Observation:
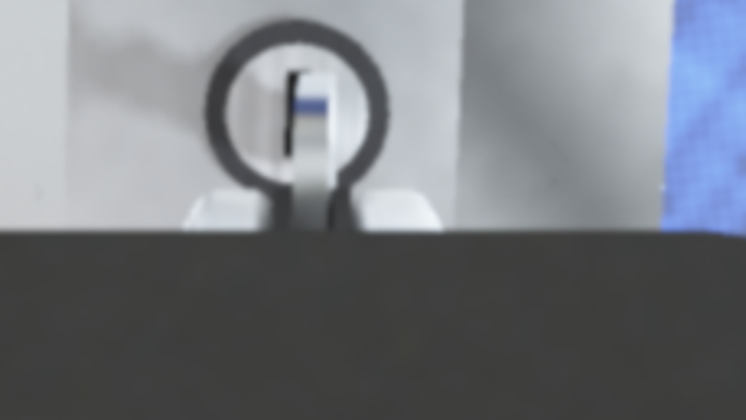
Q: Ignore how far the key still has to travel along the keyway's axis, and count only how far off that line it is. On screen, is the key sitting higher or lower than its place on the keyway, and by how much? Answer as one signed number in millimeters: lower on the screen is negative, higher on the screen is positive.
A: -2.8 mm
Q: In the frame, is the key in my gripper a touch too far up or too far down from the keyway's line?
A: down
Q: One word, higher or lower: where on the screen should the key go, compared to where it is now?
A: higher
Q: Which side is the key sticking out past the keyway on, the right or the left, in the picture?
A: right
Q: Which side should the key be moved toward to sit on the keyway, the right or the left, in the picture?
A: left
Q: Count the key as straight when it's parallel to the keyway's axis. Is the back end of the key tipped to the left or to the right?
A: left
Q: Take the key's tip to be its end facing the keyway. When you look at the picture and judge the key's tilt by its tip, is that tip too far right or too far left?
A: The tip is too far right.
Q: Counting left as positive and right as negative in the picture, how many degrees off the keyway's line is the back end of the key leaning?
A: 2°
